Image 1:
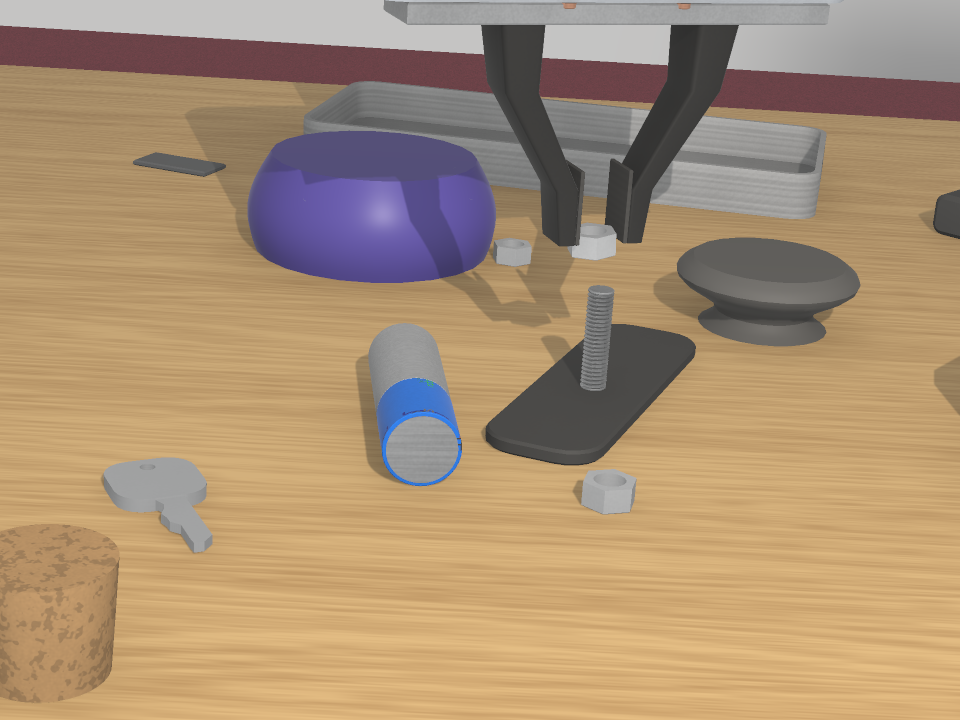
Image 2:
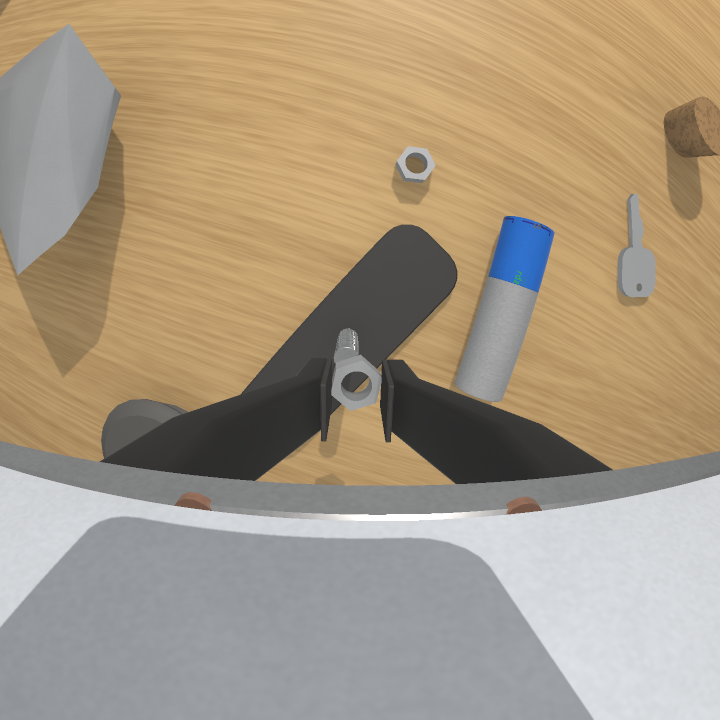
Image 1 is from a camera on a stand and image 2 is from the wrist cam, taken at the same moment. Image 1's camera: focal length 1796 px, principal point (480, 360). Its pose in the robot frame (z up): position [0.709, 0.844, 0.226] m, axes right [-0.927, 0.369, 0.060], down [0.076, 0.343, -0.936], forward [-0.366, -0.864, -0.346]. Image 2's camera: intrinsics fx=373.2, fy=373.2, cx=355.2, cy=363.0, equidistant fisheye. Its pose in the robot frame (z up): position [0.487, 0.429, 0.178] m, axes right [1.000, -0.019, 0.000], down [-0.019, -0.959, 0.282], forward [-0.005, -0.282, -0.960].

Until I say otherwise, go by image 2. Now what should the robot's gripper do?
Swing the held piece's rear end 4° to the left, pivoting on its leading end. Move the held piece 2.9 mm to the left and 2.9 mm toward the viewer. Then slide it straight on.
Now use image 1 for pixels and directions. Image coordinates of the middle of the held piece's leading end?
(591, 252)
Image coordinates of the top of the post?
(601, 289)
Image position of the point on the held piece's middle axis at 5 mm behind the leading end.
(591, 236)
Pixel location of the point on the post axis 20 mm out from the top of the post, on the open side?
(607, 223)
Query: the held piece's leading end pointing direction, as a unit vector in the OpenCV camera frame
[0.00, 0.92, 0.38]
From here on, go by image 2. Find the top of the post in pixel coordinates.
(346, 359)
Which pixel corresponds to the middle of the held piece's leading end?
(354, 378)
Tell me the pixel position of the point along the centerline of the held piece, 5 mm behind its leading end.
(356, 384)
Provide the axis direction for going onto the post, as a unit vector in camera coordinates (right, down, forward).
[0.00, -0.28, 0.96]
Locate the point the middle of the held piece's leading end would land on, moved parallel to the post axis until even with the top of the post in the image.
(354, 368)
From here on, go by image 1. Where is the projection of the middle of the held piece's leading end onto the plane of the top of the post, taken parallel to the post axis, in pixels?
(588, 286)
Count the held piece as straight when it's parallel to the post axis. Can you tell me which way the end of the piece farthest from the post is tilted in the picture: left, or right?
Left
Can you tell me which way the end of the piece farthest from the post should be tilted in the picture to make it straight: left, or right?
Right
